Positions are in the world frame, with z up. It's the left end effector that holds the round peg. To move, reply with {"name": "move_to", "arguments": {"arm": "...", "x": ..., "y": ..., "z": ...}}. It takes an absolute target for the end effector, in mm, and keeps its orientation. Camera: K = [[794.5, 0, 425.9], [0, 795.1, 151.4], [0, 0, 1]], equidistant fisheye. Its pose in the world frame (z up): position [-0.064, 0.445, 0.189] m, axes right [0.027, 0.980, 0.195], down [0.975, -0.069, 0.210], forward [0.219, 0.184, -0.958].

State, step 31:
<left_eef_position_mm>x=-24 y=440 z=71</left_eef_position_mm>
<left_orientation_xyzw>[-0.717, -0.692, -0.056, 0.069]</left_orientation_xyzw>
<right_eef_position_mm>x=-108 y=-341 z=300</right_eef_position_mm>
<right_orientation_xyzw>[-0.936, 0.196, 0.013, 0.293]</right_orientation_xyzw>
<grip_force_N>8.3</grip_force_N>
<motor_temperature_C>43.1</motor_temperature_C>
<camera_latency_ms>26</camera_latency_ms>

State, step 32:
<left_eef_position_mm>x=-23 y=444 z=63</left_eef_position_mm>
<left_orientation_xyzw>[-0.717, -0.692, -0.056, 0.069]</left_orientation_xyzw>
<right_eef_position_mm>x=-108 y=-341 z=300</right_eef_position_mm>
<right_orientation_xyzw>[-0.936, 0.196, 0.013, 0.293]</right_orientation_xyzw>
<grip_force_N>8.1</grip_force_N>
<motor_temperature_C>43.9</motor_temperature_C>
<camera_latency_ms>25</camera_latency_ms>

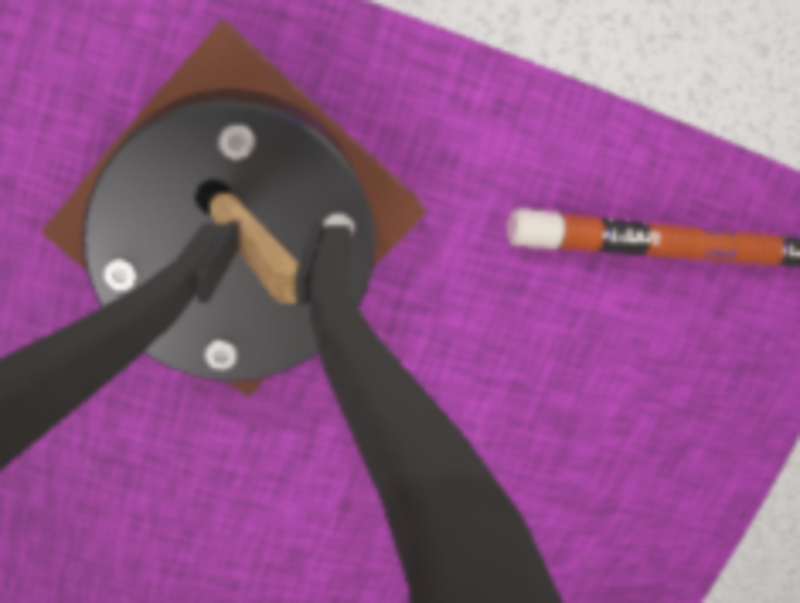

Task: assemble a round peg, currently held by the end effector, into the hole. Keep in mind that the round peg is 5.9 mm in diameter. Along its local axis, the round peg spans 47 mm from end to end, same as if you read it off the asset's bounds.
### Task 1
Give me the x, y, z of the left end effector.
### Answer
x=-23 y=444 z=63

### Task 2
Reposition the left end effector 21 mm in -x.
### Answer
{"name": "move_to", "arguments": {"arm": "left", "x": -44, "y": 444, "z": 63}}
